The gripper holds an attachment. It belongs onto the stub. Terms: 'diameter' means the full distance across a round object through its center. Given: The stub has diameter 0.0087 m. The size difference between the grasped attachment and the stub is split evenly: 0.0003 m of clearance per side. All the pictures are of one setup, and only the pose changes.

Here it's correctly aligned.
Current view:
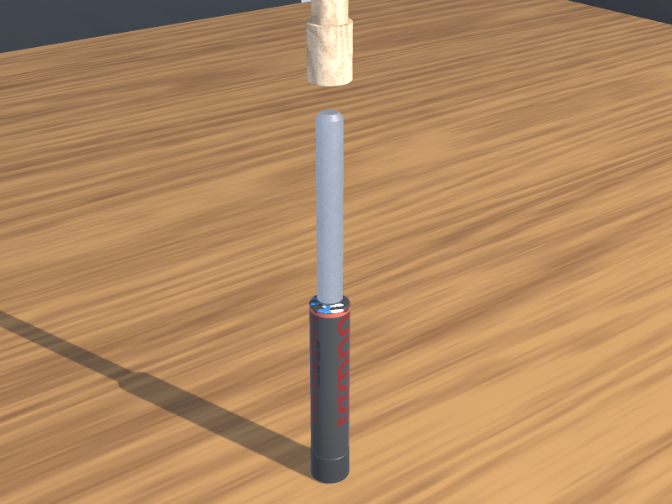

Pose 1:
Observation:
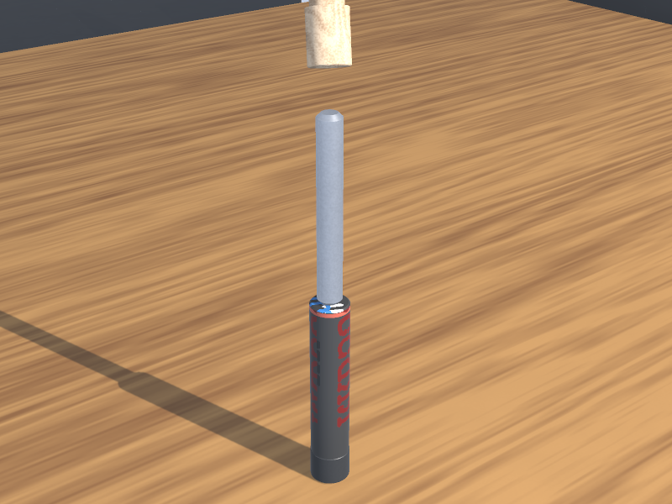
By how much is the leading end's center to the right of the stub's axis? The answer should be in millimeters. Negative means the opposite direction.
0.0

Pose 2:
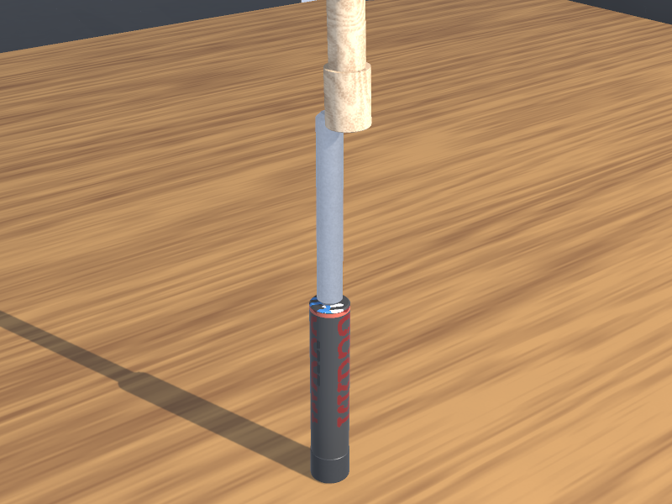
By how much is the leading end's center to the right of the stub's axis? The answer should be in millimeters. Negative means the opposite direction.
5.6

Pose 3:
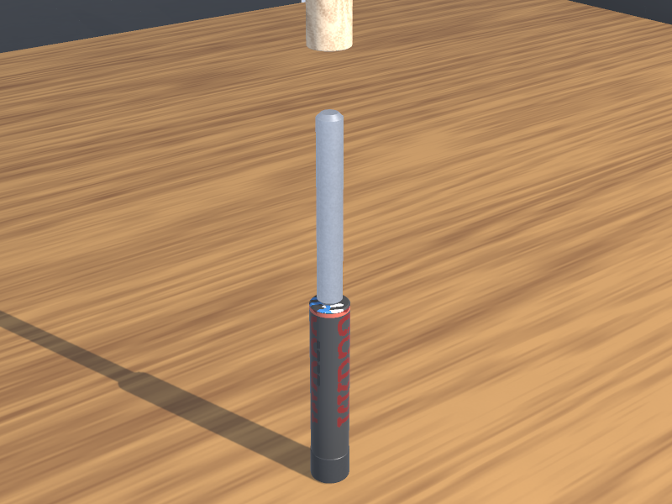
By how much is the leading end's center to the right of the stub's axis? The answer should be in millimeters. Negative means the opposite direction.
-0.1

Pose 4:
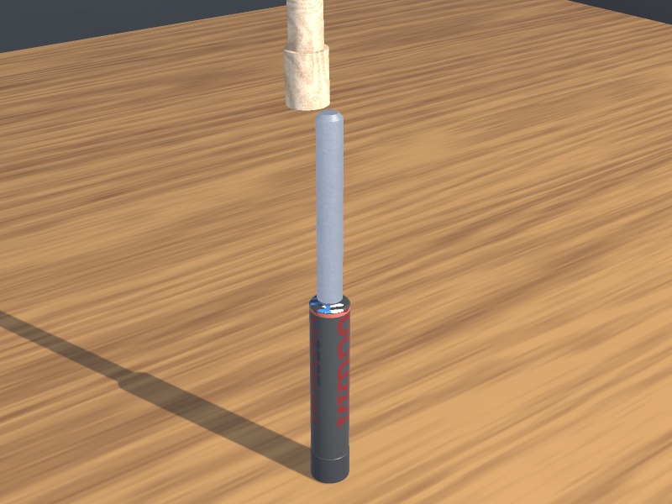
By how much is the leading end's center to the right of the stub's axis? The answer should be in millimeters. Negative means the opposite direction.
-6.7

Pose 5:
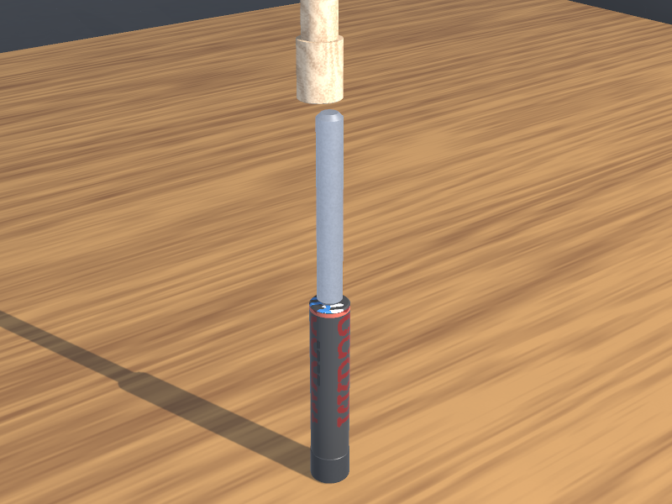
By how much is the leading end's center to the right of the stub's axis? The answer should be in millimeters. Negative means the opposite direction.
-2.9

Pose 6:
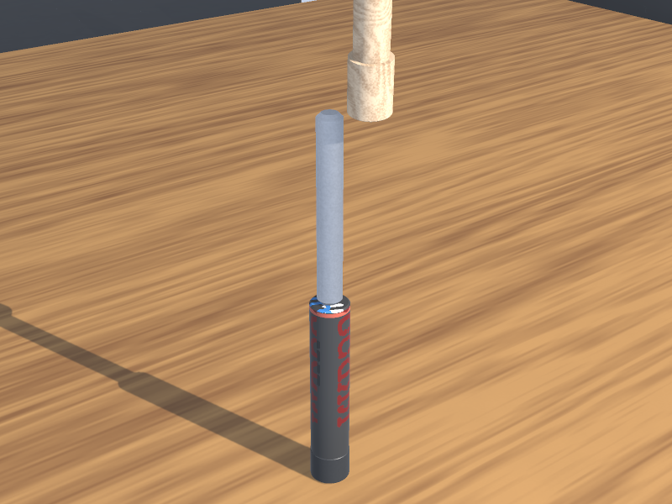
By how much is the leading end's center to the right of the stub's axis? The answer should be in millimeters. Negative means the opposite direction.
12.1

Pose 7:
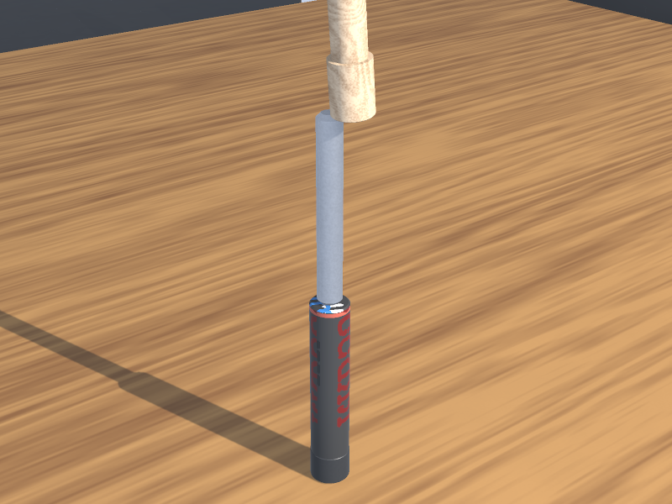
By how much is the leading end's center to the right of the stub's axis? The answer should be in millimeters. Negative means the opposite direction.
7.1
